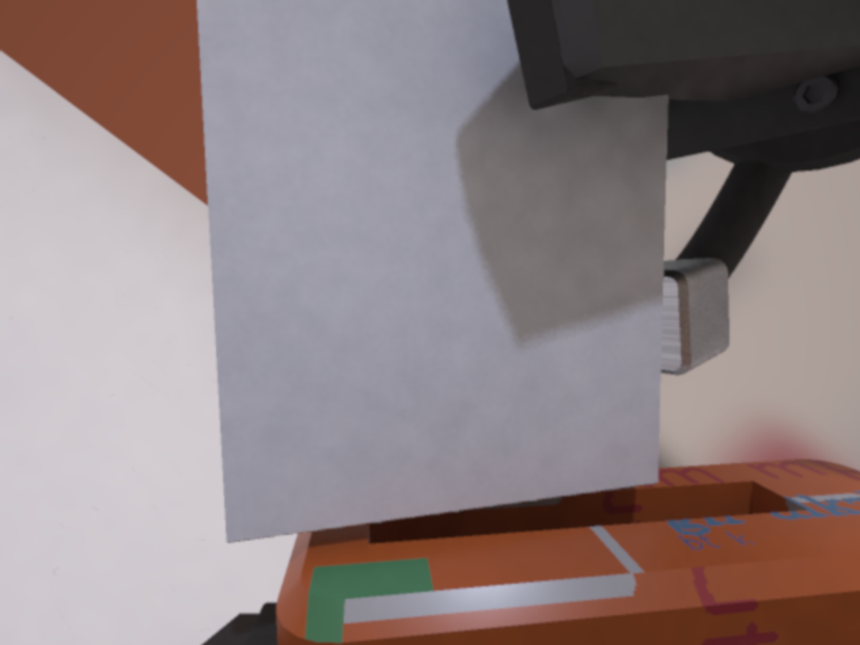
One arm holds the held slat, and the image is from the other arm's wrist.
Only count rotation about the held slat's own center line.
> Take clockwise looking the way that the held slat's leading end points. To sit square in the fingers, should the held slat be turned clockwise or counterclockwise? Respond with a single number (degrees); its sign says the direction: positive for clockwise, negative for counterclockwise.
-23
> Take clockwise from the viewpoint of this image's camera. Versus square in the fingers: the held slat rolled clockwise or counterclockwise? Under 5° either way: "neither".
Clockwise
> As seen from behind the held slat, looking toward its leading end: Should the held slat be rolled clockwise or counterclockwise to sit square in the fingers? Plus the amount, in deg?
Counterclockwise, 23°
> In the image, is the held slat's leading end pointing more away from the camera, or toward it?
Away
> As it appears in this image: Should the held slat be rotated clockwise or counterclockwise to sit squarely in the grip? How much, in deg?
Counterclockwise, 23°
